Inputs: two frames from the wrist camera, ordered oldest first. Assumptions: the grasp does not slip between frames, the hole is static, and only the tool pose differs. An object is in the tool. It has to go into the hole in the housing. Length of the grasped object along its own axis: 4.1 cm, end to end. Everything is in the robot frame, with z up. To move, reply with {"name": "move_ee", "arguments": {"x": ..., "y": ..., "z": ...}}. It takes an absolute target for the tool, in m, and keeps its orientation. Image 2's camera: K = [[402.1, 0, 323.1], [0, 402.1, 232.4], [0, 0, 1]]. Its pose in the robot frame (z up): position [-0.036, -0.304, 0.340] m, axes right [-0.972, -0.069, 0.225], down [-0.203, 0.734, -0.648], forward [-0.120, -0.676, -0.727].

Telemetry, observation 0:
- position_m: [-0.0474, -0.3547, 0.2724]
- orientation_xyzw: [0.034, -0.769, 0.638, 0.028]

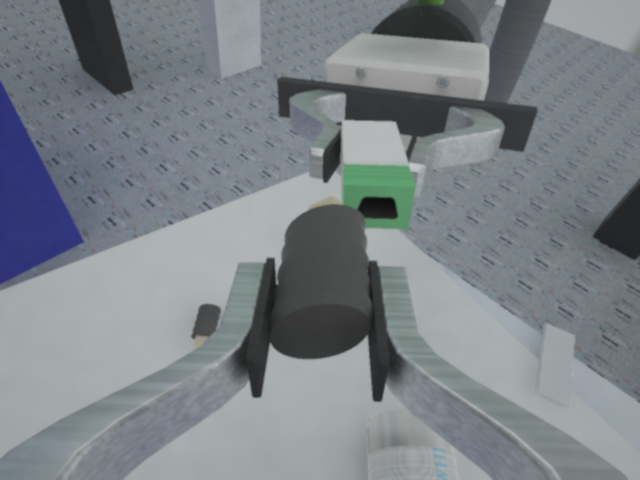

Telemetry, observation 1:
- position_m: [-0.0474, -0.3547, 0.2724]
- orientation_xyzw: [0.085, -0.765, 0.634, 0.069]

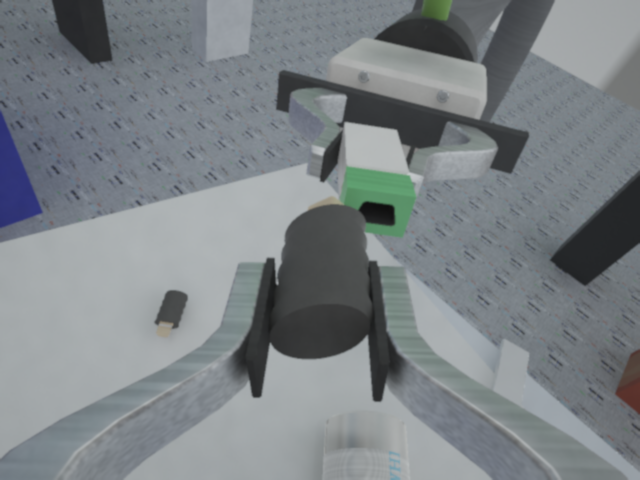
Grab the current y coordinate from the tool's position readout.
-0.3547
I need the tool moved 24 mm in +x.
{"name": "move_ee", "arguments": {"x": -0.0234, "y": -0.3547, "z": 0.2724}}
